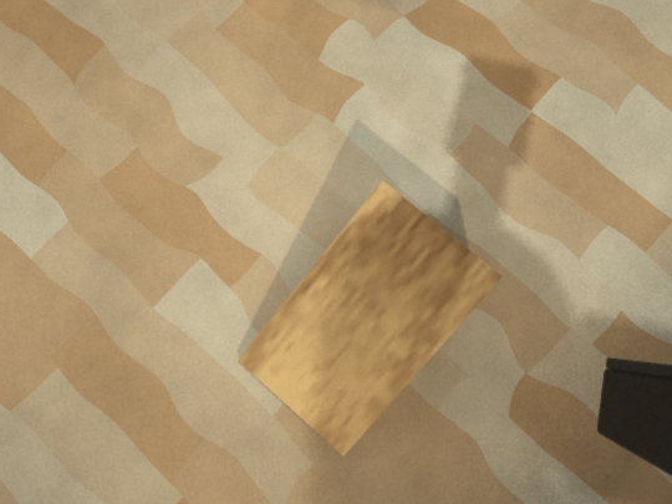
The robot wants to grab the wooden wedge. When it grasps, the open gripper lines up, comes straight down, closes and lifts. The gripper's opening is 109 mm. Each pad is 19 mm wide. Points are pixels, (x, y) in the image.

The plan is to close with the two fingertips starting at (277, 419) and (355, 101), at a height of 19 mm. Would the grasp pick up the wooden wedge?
No.
